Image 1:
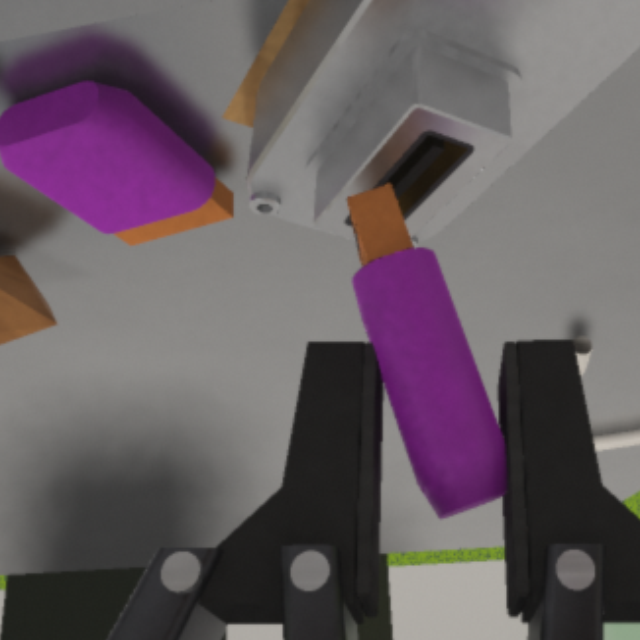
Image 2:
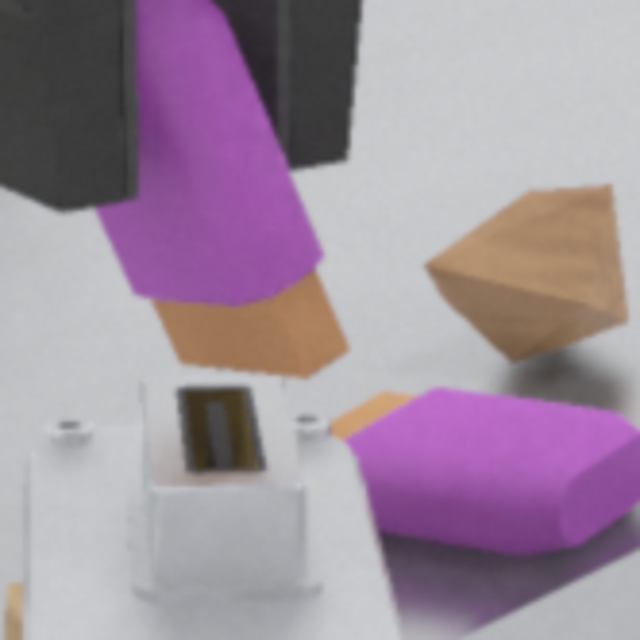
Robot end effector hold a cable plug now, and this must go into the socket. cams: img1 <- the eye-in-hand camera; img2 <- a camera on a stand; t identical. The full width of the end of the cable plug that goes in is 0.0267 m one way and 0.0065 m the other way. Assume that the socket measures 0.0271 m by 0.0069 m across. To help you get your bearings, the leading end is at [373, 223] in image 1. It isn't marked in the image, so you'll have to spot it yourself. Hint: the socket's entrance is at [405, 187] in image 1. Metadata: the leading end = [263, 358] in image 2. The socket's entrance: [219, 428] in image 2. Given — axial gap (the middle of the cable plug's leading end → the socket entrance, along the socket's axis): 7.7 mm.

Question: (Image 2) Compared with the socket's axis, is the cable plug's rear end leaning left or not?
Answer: Yes

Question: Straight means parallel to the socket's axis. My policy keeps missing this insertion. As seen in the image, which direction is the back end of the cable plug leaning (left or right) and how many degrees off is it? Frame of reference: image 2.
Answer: Left, 23 degrees

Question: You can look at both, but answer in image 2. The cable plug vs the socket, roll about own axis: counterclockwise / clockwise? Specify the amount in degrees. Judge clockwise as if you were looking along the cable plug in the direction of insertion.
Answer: Counterclockwise, 31°

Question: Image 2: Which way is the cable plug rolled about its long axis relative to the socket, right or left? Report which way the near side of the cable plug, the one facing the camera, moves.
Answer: Right

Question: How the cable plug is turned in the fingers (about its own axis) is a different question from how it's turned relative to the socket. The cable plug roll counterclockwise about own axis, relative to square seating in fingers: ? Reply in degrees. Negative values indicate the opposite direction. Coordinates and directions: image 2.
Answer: -1
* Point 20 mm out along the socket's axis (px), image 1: [403, 299]
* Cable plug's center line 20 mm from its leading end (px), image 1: [415, 344]
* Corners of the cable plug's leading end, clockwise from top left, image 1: [345, 196], [390, 182], [395, 244], [358, 257]
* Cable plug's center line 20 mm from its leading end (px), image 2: [192, 196]
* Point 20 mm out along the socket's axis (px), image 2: [218, 254]
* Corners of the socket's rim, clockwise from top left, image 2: [183, 389], [243, 387], [258, 469], [194, 471]
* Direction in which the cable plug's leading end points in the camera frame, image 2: [0.39, 0.82, 0.42]
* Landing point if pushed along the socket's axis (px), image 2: [263, 424]
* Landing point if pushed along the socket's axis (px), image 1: [374, 181]
